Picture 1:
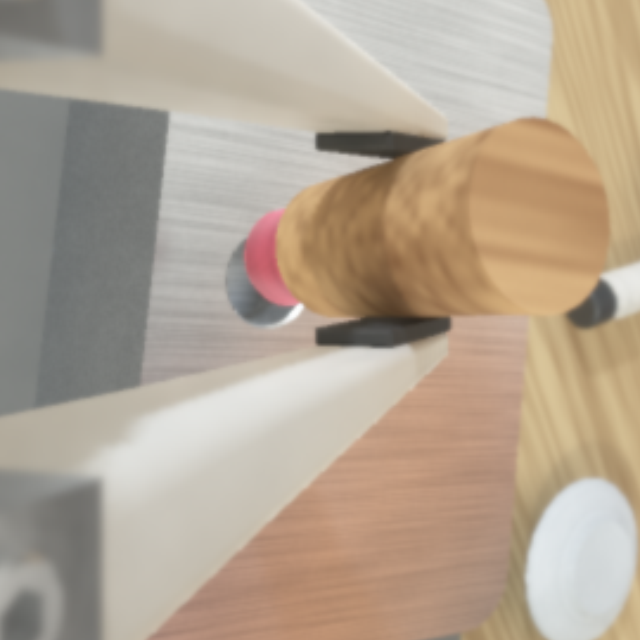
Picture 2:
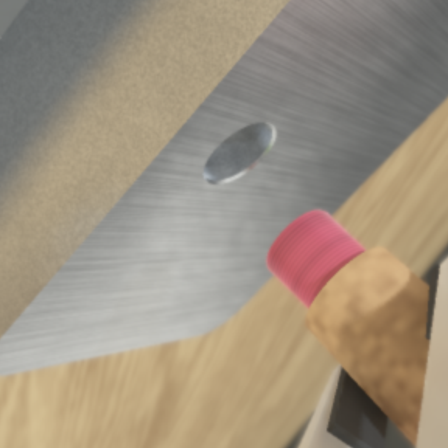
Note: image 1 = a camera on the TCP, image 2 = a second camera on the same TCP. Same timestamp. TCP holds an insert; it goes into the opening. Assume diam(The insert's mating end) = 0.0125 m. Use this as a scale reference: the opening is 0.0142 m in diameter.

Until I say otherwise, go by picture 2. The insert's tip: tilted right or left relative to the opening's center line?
Left
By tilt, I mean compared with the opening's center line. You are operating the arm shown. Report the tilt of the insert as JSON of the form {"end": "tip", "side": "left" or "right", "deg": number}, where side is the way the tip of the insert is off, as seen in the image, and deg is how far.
{"end": "tip", "side": "left", "deg": 6}
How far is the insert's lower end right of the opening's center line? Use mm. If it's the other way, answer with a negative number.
-2.0
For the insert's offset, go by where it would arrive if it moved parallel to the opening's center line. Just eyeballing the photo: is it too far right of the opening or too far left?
It's too far left.
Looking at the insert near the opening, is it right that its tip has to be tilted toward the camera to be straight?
Yes
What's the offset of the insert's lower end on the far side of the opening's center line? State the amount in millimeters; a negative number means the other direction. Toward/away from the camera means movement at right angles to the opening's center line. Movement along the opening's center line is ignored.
-13.2
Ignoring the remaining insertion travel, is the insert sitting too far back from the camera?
No.
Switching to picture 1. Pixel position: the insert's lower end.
[284, 257]
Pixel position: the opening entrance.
[269, 278]
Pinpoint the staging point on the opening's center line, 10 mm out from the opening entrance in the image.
[308, 281]
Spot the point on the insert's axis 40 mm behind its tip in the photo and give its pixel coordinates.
[494, 223]
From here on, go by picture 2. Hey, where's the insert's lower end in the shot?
[296, 239]
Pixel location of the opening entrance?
[240, 154]
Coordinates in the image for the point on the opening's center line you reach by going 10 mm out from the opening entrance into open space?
[276, 196]
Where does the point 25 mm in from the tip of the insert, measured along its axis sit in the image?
[411, 351]
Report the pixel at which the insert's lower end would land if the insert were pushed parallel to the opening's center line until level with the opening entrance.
[206, 132]
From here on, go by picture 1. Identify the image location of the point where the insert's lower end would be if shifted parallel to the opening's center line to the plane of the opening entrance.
[194, 252]
